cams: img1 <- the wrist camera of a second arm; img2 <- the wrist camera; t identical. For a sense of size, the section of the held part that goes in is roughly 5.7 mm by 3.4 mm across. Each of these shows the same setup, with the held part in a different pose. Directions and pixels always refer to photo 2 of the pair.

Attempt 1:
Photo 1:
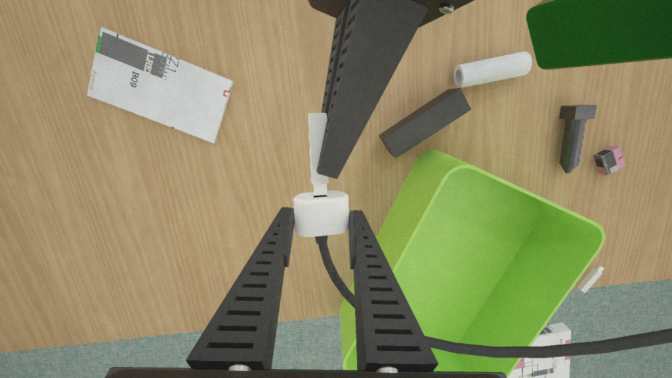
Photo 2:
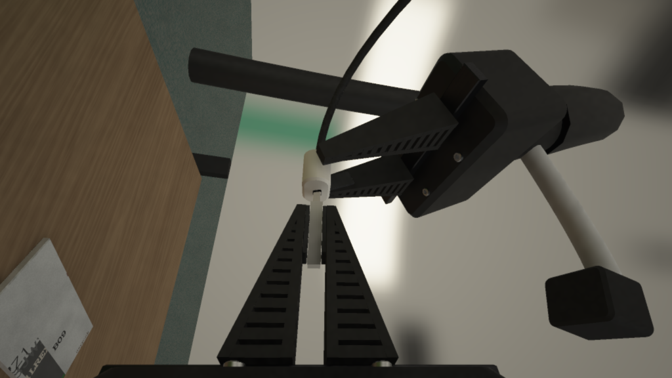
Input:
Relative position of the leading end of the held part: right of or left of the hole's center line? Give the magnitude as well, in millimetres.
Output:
0.0 mm

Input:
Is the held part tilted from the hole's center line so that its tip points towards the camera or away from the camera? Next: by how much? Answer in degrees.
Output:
0°

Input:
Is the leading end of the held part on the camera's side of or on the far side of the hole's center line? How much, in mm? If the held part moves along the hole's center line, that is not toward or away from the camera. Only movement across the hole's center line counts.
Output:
Camera's side, 0.1 mm

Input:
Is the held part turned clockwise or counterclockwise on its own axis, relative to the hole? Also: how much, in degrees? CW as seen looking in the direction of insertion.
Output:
0°
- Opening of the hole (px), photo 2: x=316, y=192

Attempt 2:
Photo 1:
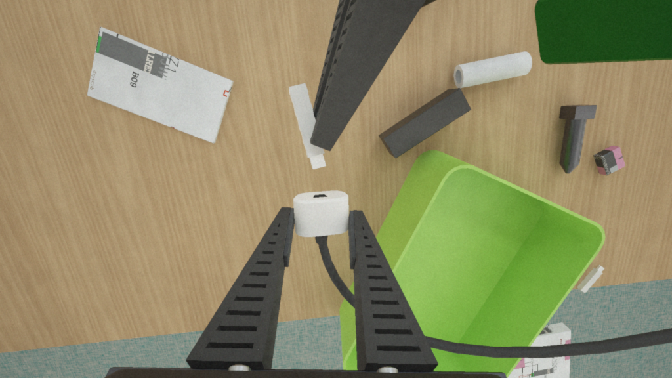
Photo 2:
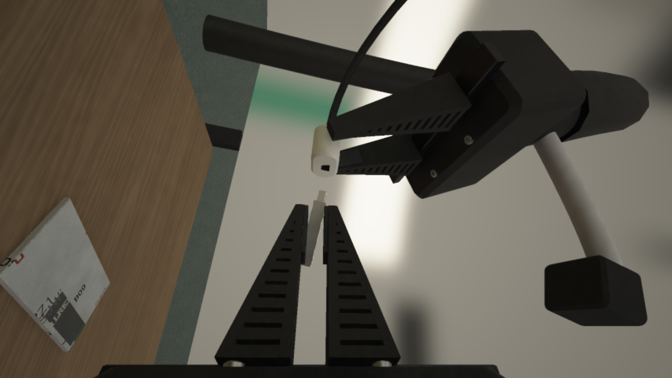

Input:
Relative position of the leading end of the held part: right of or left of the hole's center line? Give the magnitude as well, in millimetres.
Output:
0.0 mm

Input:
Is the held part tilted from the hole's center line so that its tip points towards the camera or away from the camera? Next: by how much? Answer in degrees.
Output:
Towards, 12°

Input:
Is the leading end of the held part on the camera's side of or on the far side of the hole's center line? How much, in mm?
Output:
0.0 mm

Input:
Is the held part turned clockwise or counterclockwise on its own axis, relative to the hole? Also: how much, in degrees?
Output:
0°
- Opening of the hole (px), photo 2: x=325, y=167

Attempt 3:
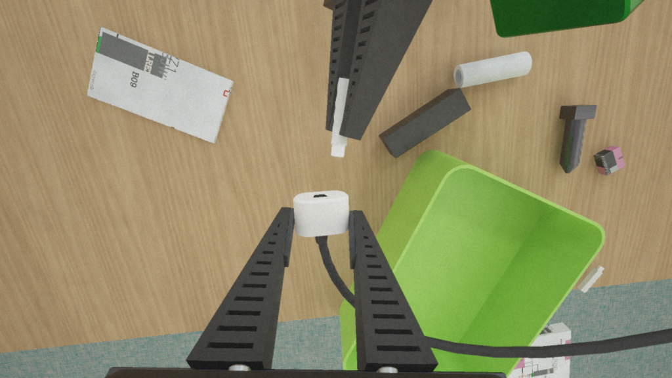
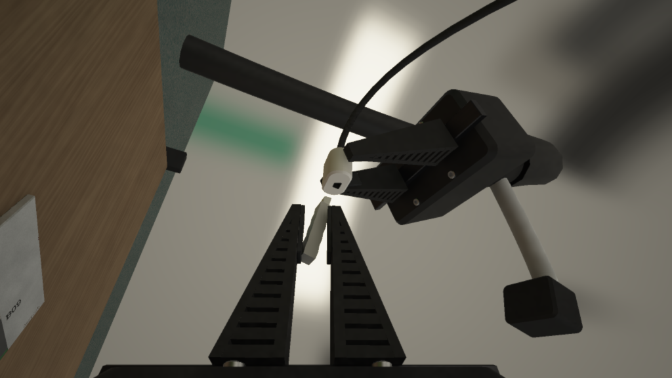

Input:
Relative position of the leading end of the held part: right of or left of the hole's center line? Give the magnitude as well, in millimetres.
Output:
Left, 4.9 mm

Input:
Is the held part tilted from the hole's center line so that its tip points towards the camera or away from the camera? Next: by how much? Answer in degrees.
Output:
Away, 13°

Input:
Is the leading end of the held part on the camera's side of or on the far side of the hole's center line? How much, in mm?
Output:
Camera's side, 10.8 mm

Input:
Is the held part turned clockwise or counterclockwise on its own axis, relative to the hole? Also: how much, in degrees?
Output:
Clockwise, 10°
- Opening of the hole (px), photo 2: x=336, y=185

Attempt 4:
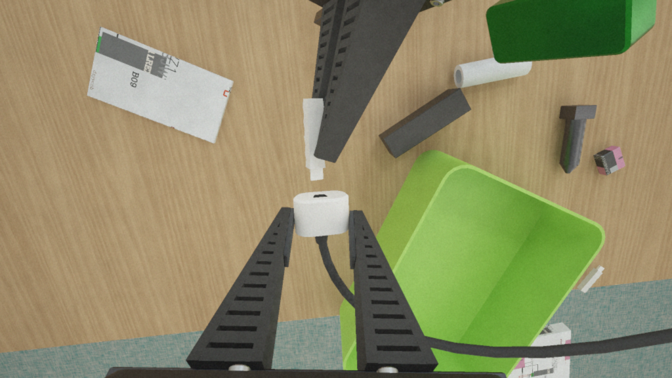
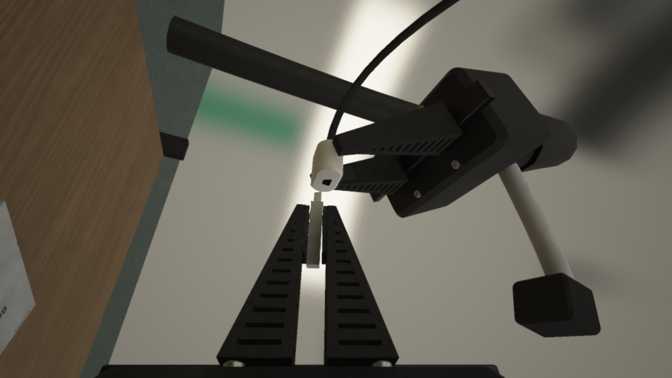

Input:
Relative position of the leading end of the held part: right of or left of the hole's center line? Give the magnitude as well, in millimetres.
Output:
Left, 3.8 mm

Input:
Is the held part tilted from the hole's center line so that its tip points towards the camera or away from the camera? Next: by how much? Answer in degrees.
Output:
0°

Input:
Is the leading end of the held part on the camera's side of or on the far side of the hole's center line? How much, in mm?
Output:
Far side, 0.3 mm

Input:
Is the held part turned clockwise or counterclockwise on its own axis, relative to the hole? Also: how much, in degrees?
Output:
Counterclockwise, 13°
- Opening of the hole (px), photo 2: x=326, y=182

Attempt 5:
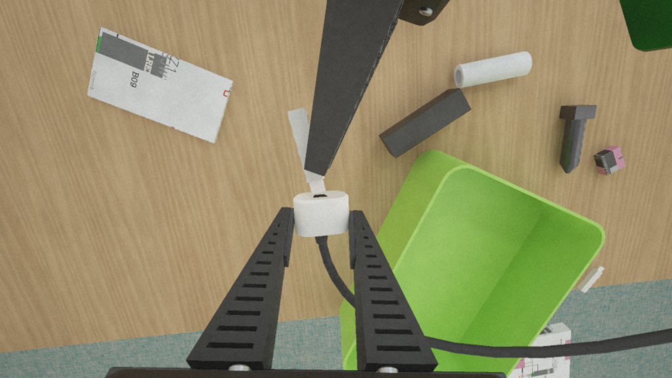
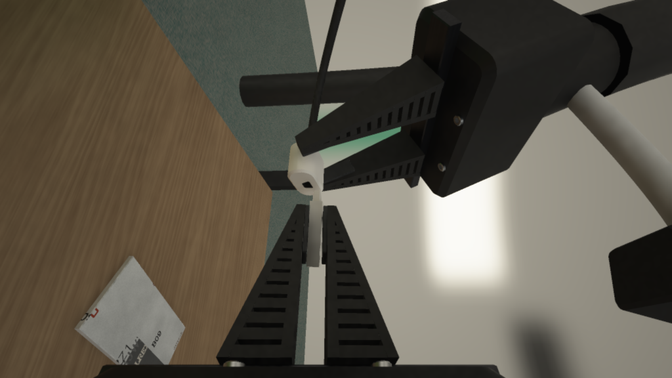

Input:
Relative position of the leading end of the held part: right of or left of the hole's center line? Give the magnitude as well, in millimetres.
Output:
Right, 5.0 mm

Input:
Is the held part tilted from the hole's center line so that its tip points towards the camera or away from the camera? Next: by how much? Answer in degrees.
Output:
Towards, 13°

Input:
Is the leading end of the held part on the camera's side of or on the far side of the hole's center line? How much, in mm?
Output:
Camera's side, 0.8 mm

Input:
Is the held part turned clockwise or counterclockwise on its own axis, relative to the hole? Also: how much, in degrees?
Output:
Clockwise, 11°
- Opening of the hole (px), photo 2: x=307, y=185

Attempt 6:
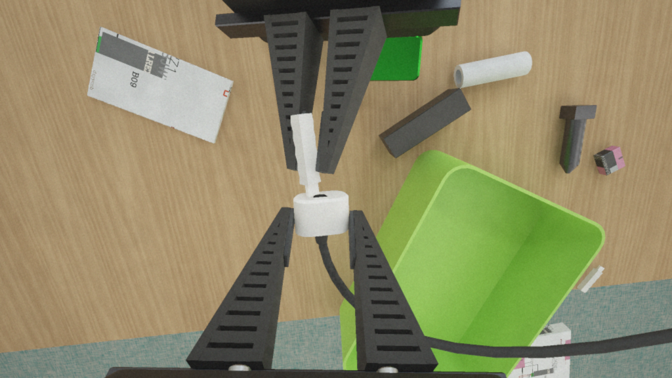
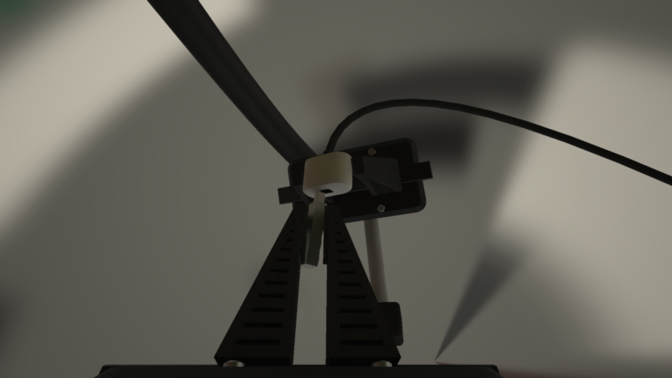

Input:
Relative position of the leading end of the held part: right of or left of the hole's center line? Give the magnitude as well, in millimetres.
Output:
Left, 3.0 mm

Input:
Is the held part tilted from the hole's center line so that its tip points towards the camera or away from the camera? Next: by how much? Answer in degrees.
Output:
Towards, 1°

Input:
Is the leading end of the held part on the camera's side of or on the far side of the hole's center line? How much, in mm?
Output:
Far side, 1.7 mm
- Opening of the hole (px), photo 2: x=326, y=191
